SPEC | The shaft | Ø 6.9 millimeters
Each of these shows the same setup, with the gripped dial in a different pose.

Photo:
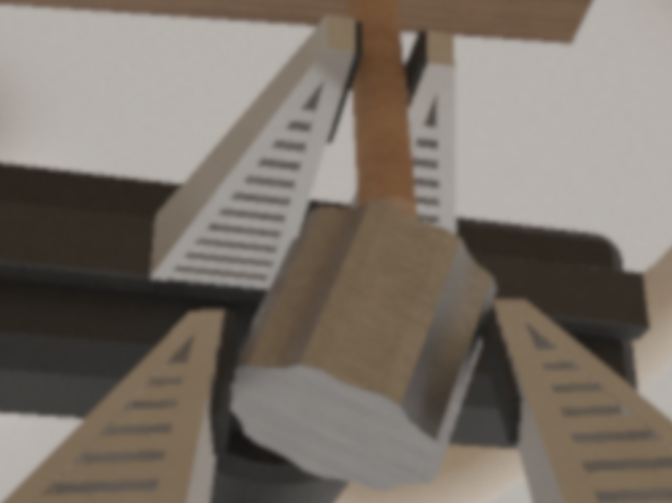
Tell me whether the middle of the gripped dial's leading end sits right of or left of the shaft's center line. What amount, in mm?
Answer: 0.2 mm right

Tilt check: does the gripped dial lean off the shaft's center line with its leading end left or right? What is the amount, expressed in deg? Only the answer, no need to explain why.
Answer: 21° right
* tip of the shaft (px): [387, 214]
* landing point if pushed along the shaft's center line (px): [388, 200]
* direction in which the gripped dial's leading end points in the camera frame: [0.31, -0.80, 0.50]

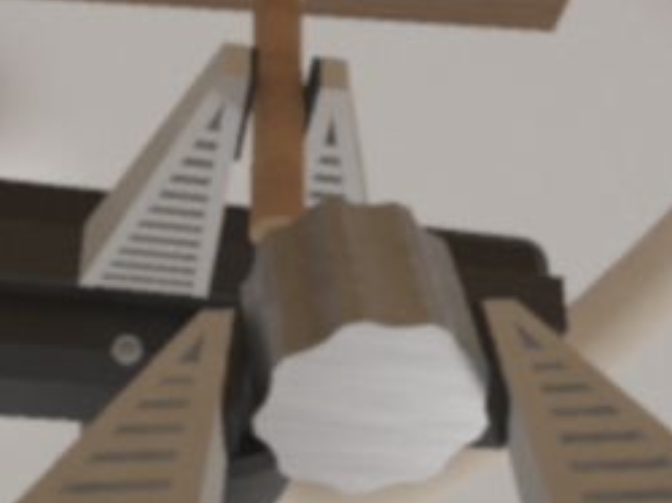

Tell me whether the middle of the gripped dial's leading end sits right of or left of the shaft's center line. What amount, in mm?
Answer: 7.9 mm right

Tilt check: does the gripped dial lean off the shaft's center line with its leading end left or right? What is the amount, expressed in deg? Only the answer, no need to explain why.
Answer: 5° left
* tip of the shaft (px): [278, 234]
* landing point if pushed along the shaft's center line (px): [343, 192]
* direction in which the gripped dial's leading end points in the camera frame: [-0.16, -0.65, 0.74]

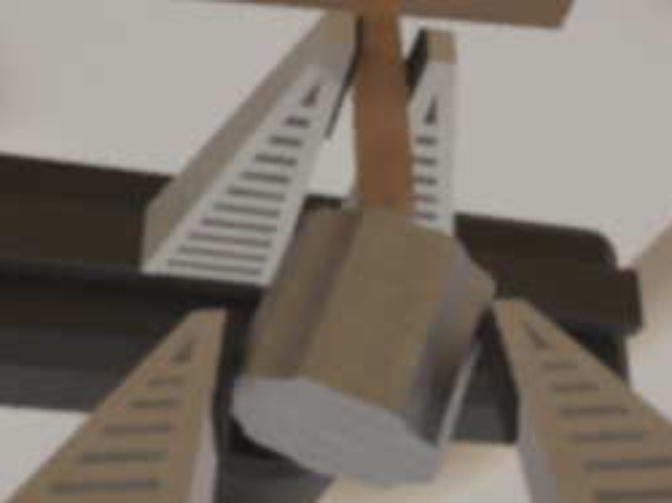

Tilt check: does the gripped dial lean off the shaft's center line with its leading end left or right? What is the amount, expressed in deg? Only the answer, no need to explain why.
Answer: 21° right
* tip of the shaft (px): [387, 215]
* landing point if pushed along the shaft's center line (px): [387, 207]
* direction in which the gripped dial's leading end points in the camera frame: [0.31, -0.84, 0.45]

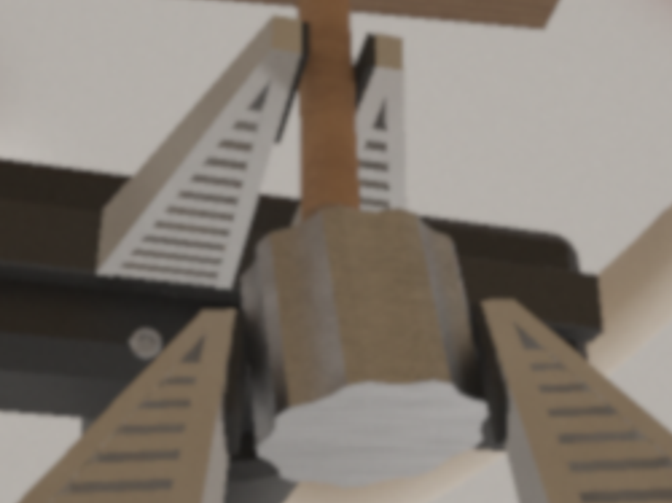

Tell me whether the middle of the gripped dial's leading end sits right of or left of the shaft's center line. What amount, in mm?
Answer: 1.7 mm right

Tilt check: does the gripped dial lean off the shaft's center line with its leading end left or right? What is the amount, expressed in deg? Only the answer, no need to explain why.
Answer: 5° left
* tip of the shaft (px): [331, 221]
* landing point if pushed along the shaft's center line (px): [346, 212]
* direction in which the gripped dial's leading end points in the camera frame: [-0.15, -0.85, 0.51]
